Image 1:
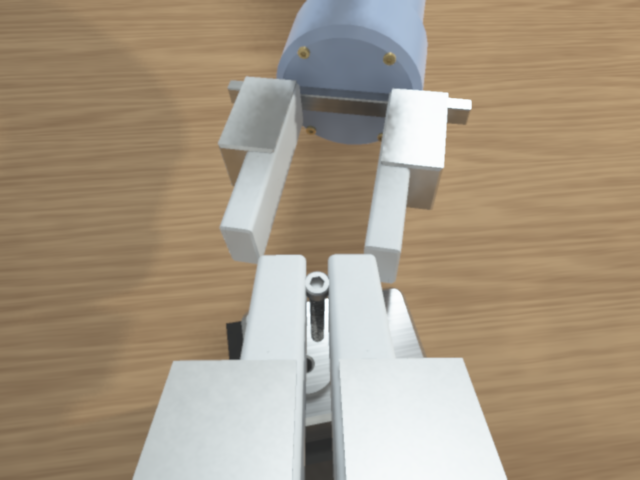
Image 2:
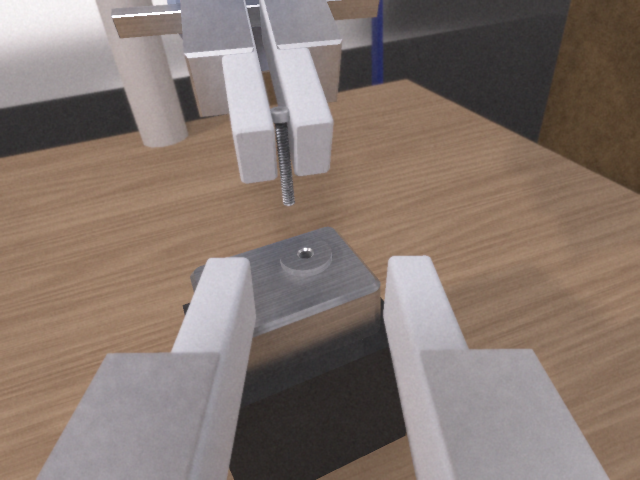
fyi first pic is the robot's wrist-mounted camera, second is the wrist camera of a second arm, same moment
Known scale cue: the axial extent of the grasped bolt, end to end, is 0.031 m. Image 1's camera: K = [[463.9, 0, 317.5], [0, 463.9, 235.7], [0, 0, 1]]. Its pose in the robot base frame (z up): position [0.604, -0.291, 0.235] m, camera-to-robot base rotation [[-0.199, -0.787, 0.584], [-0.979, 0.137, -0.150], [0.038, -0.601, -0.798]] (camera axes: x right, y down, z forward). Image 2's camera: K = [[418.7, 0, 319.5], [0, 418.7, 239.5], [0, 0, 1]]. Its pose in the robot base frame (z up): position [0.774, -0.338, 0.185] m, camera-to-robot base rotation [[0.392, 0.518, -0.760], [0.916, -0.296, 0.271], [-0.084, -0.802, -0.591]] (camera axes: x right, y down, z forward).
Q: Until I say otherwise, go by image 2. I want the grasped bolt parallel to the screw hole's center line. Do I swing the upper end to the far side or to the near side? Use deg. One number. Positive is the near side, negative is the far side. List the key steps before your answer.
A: If it were straight, the grasped bolt would be seen about 59° from end-on
It's seen about 62° from end-on
Its upper end leans 62 - 59 = 3° to the far side, so its leading end points to the near side
Answer: 3
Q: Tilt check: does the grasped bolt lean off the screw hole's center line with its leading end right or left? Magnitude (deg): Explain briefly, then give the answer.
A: Leading end at (289, 203)
30 mm back along its center line: (279, 112)
If it were straight, that would be at (275, 114)
The difference has a component of 3.9 px right
At about 3.46 px/mm, that's 3.9 / 3.46 = 1.1 mm
Its upper end leans asin(1.1 / 30) = 2° that way, so its leading end points left
Answer: 2 degrees left
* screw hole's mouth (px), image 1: (305, 364)
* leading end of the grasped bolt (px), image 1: (317, 336)
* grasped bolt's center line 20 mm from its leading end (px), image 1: (317, 304)
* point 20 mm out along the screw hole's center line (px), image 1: (306, 337)
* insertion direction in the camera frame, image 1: [-0.04, 0.60, 0.80]
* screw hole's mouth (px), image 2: (305, 253)
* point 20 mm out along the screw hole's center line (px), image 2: (299, 206)
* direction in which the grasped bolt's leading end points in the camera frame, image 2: [0.05, 0.83, 0.55]
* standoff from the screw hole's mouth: 21.6 mm
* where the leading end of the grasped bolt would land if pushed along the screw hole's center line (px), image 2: (296, 254)
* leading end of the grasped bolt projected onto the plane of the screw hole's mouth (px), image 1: (315, 365)
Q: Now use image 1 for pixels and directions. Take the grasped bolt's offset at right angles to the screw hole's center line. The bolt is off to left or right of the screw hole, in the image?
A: Right
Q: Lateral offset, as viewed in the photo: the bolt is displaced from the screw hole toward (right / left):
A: Right
